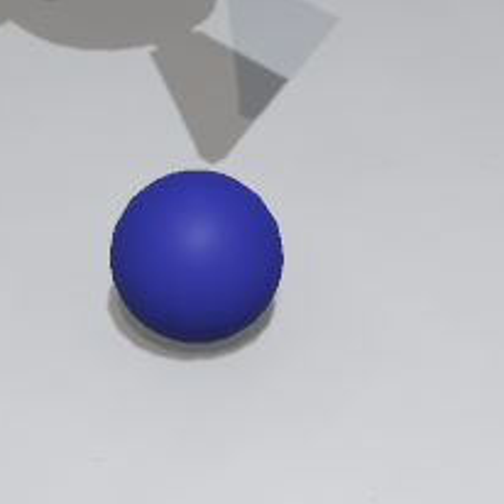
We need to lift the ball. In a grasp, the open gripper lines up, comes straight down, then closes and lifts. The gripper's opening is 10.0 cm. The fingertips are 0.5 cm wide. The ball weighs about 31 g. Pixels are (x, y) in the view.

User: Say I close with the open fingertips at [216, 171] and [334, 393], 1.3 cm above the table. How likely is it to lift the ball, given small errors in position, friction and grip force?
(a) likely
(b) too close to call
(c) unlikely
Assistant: c
